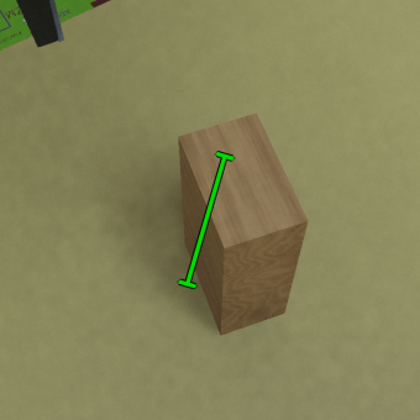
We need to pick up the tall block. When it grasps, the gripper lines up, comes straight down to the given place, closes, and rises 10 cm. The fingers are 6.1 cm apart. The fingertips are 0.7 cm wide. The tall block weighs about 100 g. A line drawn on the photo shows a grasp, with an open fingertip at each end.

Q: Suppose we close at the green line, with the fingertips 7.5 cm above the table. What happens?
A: A finger hits the tall block on the way in.
